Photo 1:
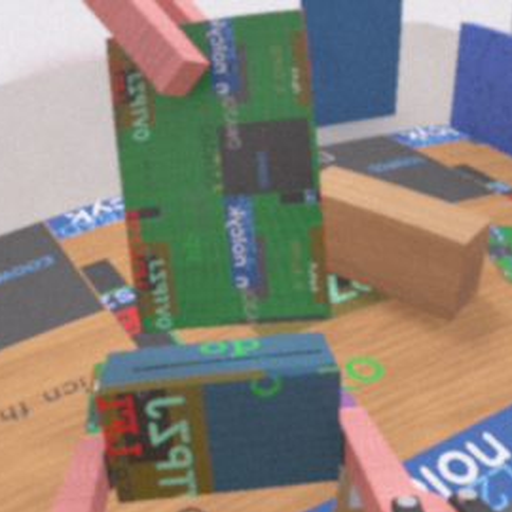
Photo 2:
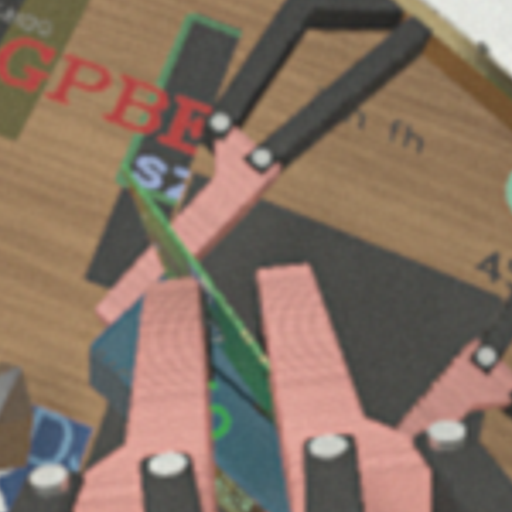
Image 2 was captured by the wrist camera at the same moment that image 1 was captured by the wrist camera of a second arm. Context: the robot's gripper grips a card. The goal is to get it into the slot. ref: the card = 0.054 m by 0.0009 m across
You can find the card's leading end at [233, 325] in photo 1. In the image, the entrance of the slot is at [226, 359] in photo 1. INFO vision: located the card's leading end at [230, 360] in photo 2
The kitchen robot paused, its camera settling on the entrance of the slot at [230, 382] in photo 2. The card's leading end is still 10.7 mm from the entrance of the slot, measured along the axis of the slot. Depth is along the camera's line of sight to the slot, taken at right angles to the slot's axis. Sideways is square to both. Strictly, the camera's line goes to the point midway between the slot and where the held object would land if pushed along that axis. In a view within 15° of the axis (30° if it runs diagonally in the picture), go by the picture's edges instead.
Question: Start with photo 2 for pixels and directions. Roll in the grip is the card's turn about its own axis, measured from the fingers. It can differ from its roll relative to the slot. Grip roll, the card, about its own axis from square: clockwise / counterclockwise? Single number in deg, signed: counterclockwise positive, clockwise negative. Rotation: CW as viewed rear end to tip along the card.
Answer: 29

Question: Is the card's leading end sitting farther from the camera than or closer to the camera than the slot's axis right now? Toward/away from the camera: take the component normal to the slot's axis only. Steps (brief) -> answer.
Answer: Photo 2: tip at [230, 360], slot at [230, 382]
Photo 1: tip at [233, 325], slot at [226, 359]
Let g be the gap along the axis, d the offset away from photo 2's camera, and s the offset to the right in photo 2
s ≈ -2.0 mm
In photo 2 it looks 4.8 mm out along the axis: 0.27 g + 0.96 d + 0.01 s = 4.8
In photo 1 it looks 9.3 mm out along the axis: 0.91 g - 0.39 d - 0.15 s = 9.3
Solving: g = 10.7 mm, d = 2.0 mm
=> farther

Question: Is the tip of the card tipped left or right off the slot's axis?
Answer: right

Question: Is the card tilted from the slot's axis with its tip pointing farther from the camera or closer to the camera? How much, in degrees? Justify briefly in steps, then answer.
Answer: Tip at [230, 360]
50 mm back along its center line: [225, 330]
If it were straight, that would be at [259, 289]
The difference has a component of 49.0 px closer to the camera
At about 5.02 px/mm, that's 49.0 / 5.02 = 9.8 mm
Its rear end leans asin(9.8 / 50) = 11° that way, so its tip points farther from the camera
=> farther, 11 degrees

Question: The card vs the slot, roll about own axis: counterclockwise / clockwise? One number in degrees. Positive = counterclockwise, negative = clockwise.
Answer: -12

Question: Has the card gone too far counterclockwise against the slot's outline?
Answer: No
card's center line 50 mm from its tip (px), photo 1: [214, 145]
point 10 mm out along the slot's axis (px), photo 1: [223, 327]
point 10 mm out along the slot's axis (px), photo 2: [234, 371]
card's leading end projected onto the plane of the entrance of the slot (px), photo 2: [225, 371]
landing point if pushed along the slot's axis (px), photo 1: [236, 360]
